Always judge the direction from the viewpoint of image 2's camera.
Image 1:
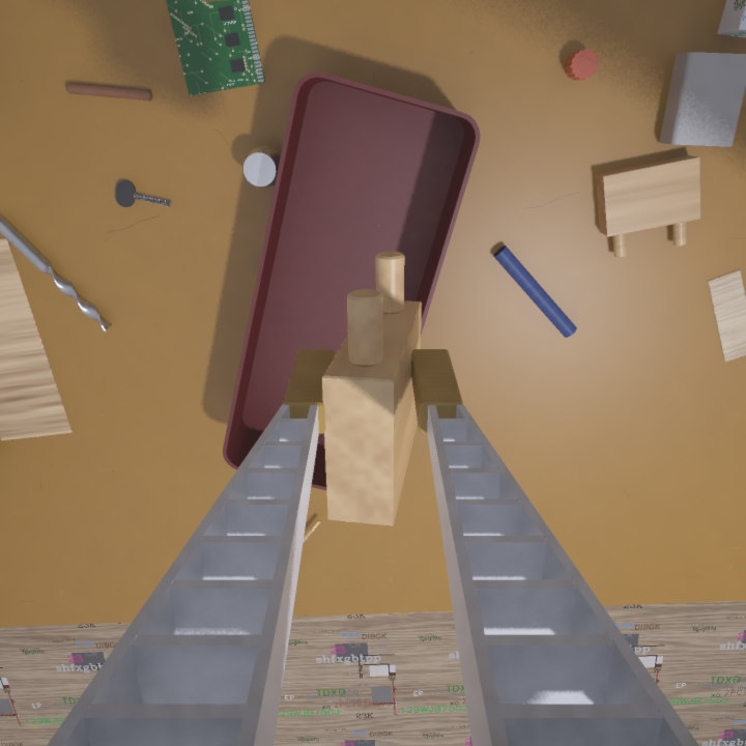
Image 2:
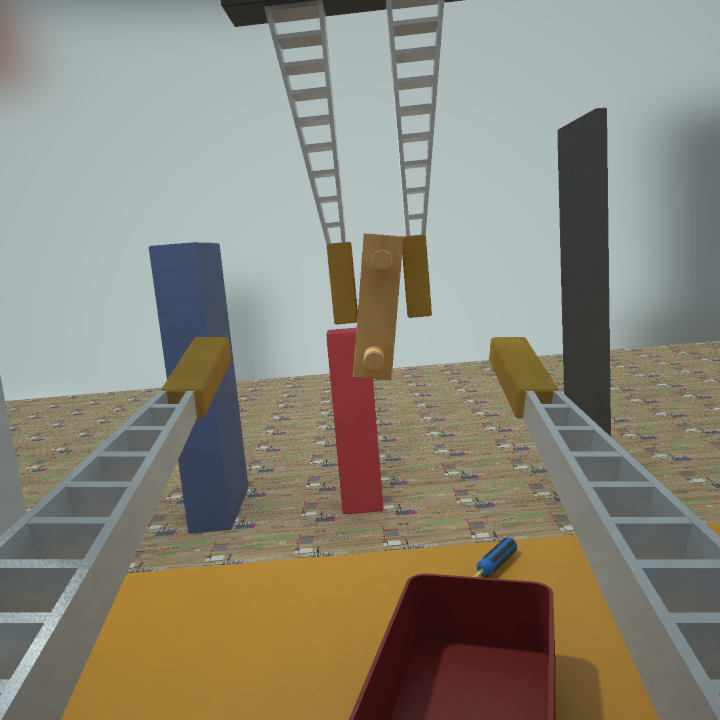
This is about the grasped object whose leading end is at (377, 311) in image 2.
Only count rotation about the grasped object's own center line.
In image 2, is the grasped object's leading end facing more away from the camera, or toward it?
Toward

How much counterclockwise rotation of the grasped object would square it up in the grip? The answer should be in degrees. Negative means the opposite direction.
+10

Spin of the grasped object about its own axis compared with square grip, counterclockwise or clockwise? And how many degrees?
Clockwise, 10°
